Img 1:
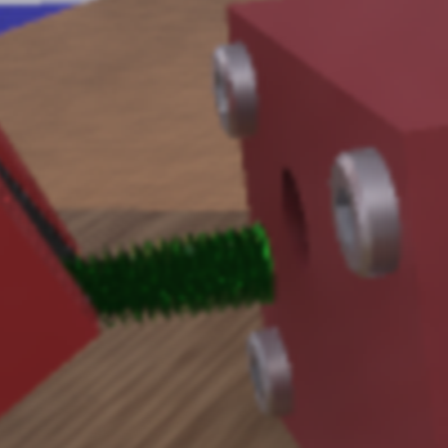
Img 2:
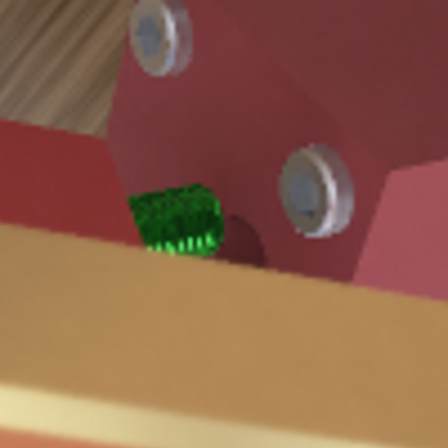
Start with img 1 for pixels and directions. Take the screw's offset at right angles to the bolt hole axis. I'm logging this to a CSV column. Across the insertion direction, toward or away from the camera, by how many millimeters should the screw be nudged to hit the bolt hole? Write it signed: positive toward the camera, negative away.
2.9
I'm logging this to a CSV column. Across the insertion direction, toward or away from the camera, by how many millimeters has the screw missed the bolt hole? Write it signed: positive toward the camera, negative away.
-2.9
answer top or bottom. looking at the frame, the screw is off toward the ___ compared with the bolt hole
bottom
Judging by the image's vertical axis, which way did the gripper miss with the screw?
Down
